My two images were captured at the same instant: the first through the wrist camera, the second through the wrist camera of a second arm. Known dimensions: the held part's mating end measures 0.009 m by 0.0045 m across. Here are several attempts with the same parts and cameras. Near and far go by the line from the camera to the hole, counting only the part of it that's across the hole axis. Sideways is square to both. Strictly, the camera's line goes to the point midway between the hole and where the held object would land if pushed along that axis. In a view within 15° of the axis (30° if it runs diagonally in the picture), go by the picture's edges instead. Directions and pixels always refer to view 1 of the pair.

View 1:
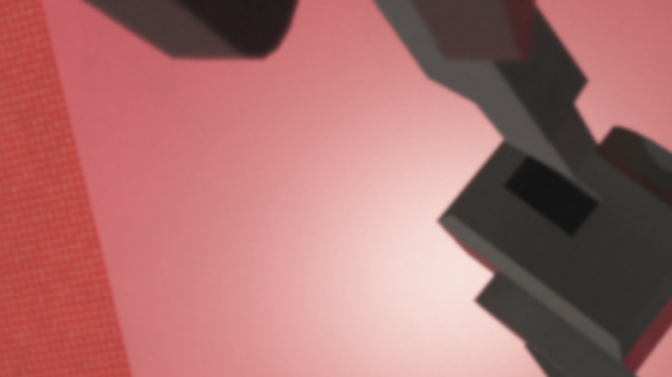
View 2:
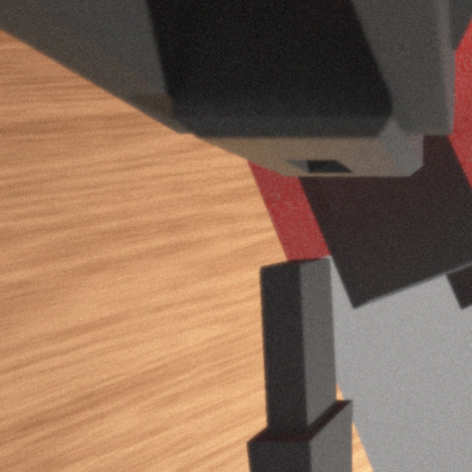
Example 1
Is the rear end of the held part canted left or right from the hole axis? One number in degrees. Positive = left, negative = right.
5
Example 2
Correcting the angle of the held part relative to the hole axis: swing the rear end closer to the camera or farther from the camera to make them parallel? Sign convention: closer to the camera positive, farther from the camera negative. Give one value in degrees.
3
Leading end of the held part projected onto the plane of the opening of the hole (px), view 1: (564, 174)

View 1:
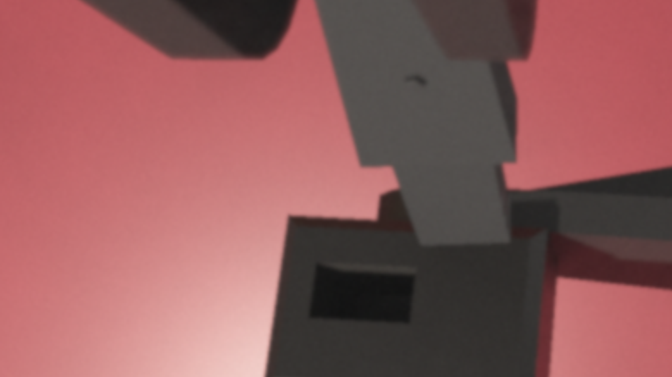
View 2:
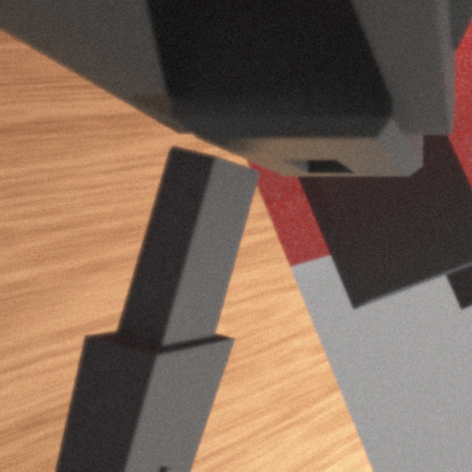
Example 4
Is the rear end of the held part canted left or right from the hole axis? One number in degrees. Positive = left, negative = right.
0
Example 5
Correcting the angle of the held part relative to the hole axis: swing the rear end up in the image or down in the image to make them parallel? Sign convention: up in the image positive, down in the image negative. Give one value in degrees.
-14
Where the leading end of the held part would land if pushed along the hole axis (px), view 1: (467, 227)

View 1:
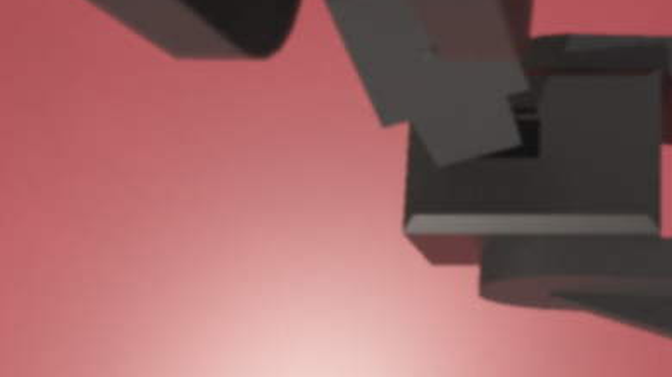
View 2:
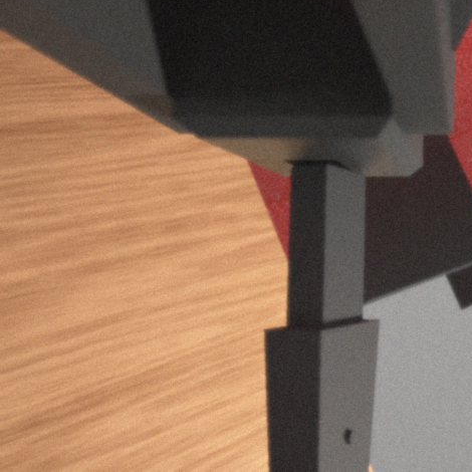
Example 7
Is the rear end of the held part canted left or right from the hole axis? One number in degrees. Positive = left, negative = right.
0
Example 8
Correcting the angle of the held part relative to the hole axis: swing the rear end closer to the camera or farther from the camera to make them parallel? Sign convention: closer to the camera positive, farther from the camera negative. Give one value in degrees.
0
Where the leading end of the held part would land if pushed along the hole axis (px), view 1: (475, 137)

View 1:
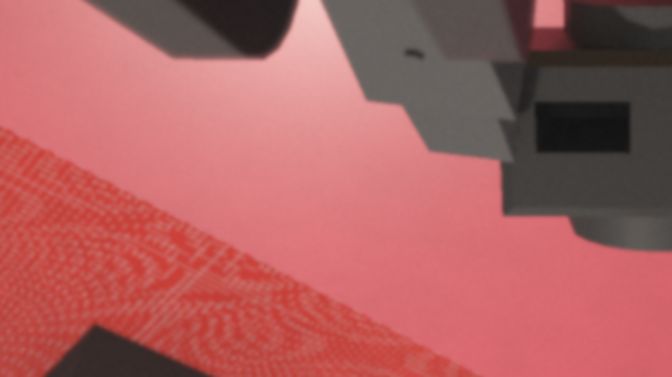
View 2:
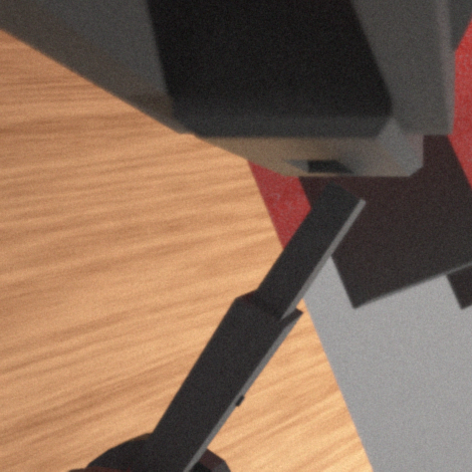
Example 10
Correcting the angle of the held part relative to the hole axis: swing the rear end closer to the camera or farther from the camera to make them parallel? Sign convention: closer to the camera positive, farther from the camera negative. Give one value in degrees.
-30
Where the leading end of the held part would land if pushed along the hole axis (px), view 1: (477, 134)
